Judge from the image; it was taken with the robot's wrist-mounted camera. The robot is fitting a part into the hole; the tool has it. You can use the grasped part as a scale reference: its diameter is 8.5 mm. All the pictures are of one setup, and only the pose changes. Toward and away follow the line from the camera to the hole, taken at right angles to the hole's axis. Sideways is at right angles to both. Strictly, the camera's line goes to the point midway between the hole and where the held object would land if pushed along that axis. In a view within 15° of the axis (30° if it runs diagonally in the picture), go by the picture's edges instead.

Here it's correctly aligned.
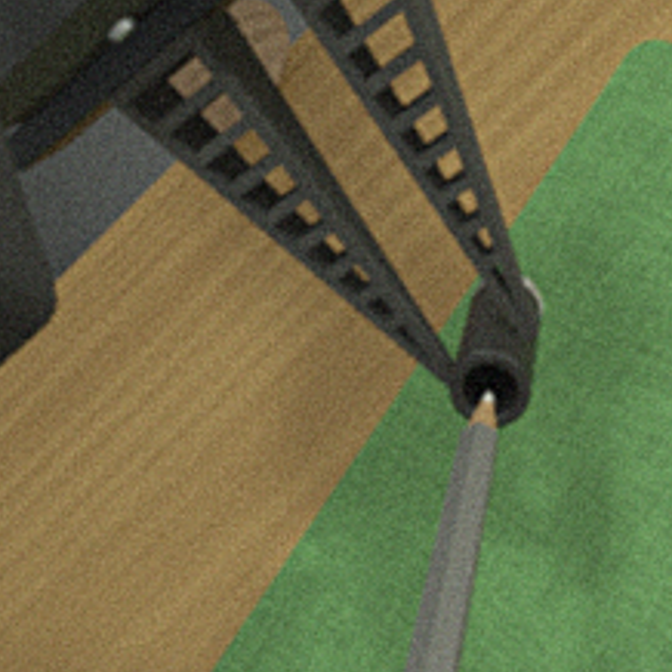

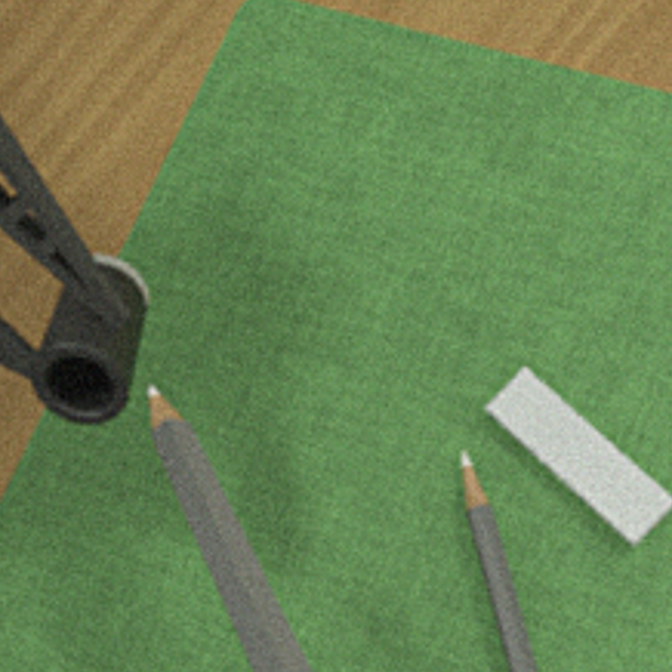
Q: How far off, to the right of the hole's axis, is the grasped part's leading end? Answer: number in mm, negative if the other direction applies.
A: 12.7
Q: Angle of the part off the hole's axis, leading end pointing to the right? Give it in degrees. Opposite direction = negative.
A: -15
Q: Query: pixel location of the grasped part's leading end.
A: [150, 388]
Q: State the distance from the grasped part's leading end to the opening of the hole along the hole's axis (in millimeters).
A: 8.0

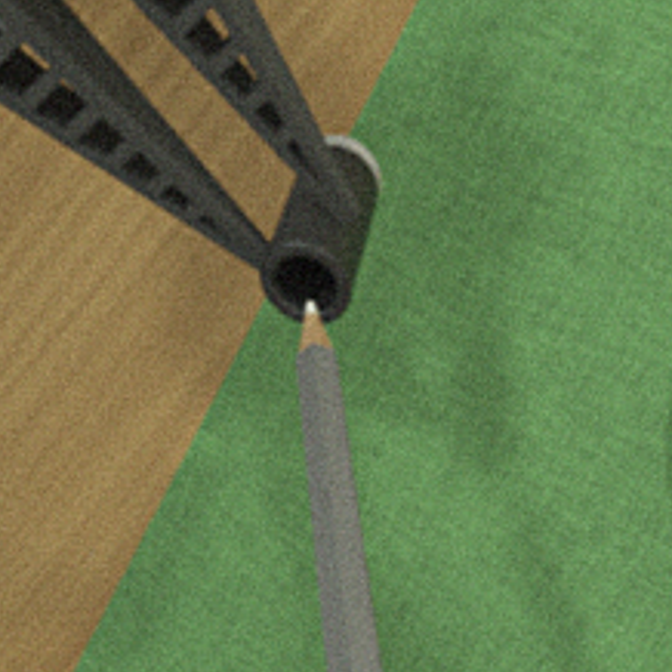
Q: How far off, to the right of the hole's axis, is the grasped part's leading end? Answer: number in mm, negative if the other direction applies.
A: 1.9
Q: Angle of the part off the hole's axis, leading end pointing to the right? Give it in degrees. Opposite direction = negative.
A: -13
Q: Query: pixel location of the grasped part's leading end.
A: [310, 303]
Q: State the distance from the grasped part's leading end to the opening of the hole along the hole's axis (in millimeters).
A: 5.3

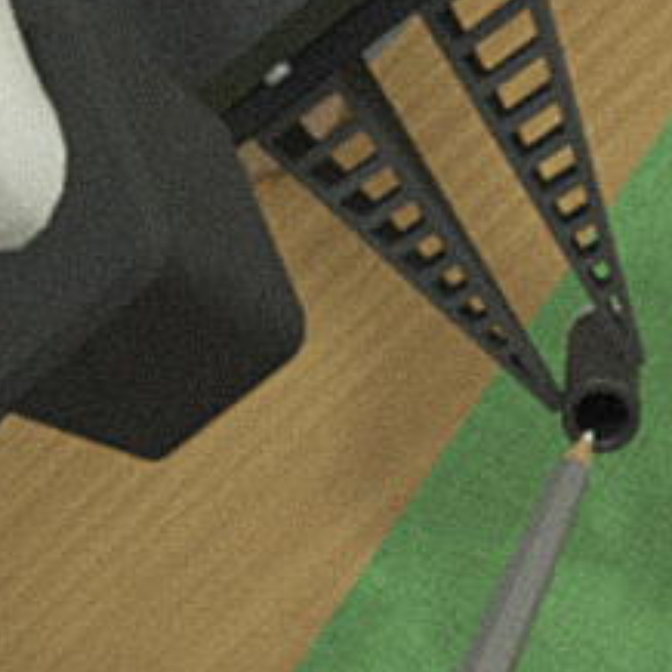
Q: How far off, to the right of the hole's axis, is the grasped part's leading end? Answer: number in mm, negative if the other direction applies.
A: -2.6
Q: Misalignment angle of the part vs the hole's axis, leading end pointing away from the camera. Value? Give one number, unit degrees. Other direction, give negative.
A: 2
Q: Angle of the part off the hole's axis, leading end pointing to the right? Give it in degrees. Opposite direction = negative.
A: 10
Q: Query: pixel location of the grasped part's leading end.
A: [589, 434]
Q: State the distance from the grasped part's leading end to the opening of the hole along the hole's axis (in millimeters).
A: 6.1

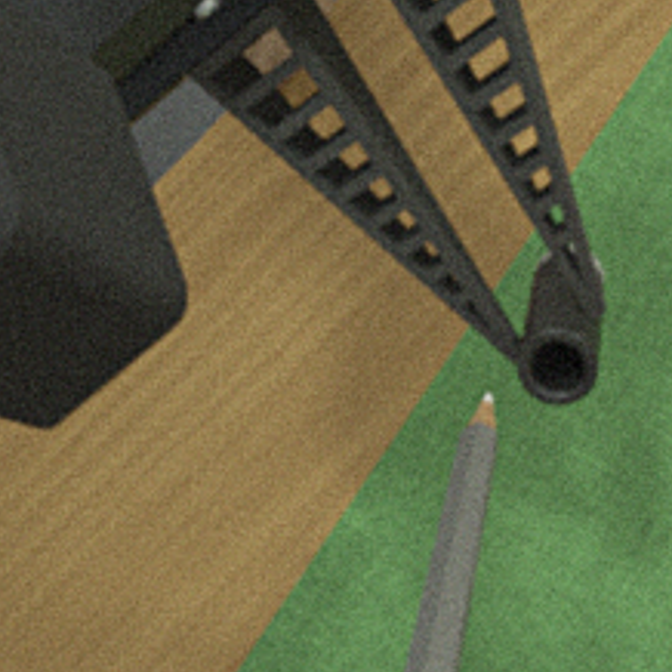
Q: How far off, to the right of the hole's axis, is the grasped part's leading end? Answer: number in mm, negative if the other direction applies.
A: -14.2
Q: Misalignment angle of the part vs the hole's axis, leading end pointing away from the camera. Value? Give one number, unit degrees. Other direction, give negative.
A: 3
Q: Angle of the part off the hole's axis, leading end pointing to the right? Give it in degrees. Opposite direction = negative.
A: -1
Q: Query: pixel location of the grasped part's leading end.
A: [488, 395]
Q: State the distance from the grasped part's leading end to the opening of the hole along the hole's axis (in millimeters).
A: 7.2

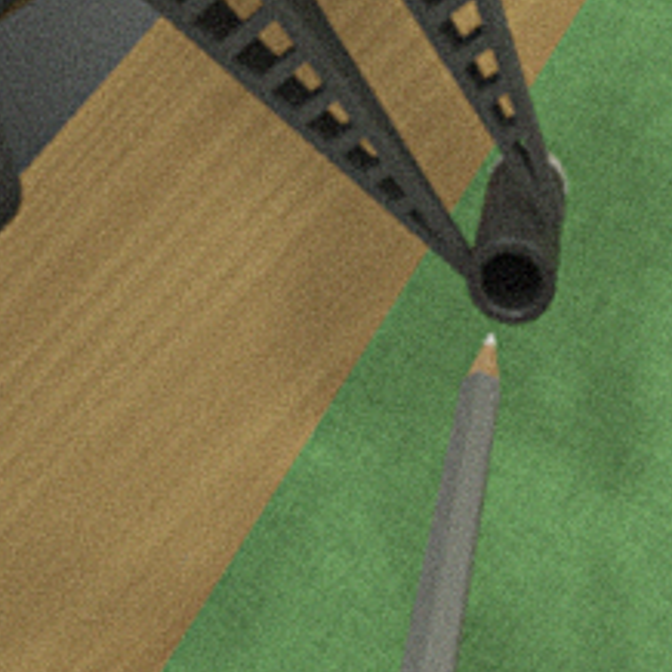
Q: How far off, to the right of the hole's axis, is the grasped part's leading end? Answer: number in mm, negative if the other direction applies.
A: -2.1
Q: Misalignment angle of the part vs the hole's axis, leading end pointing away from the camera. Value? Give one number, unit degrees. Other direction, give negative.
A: 0
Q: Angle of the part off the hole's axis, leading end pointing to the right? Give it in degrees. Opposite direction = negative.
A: 0
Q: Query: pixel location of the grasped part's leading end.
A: [491, 336]
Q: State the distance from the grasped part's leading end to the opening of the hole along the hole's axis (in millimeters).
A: 2.2
